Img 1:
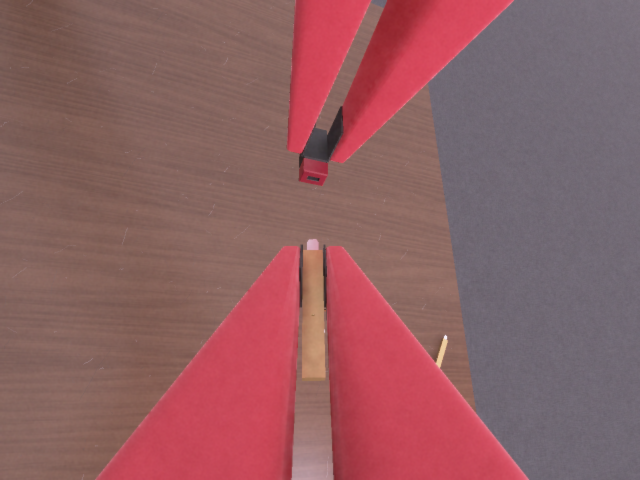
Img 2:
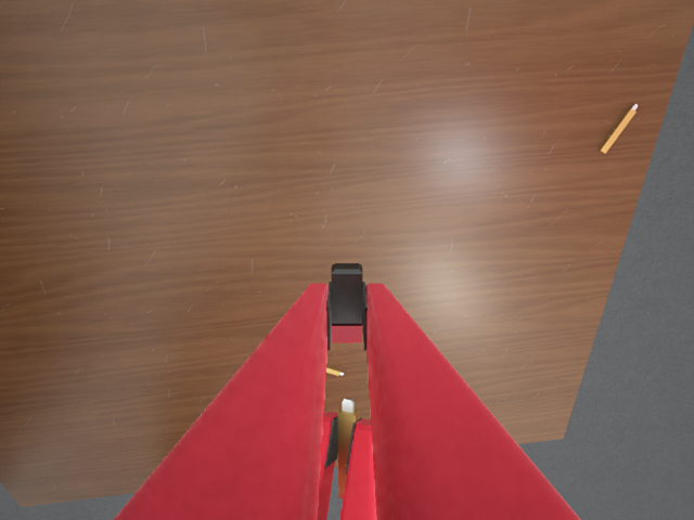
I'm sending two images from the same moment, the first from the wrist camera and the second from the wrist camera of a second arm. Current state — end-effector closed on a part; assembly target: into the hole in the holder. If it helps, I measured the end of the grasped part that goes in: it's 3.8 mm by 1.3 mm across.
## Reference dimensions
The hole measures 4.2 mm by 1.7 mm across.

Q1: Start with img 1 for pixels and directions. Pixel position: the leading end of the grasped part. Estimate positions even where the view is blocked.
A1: (312, 239)

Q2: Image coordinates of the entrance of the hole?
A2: (313, 178)

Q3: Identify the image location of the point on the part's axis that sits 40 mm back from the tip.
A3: (313, 362)

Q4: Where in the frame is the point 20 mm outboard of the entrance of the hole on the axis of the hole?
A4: (313, 224)

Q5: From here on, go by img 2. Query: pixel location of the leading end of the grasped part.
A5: (347, 398)

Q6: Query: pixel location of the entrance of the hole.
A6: (347, 337)

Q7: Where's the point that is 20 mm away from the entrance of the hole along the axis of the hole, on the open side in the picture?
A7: (347, 390)

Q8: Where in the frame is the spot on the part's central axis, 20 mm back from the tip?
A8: (348, 445)

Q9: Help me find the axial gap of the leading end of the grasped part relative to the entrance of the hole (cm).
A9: 2.5 cm

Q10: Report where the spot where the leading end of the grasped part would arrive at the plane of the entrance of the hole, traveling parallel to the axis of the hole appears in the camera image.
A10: (347, 334)

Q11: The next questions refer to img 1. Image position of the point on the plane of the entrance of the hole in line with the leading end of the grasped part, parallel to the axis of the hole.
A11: (312, 181)

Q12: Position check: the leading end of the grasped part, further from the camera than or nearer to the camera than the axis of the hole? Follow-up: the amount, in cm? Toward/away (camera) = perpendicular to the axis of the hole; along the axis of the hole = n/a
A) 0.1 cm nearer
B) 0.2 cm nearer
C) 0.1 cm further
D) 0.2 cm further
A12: D

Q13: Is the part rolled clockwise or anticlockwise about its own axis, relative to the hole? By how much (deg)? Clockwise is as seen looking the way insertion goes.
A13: Unclear from this view: probably between 0° and 34° anticlockwise. I'd look again from closer, or from another side.

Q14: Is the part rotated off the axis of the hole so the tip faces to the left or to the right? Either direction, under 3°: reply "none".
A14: none

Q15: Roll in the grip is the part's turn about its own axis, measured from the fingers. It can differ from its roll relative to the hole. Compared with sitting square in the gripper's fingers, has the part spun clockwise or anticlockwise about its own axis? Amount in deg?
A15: Can't tell exactly from this view: somewhere between 5° clockwise and 28° anticlockwise. A closer look or another angle would help.
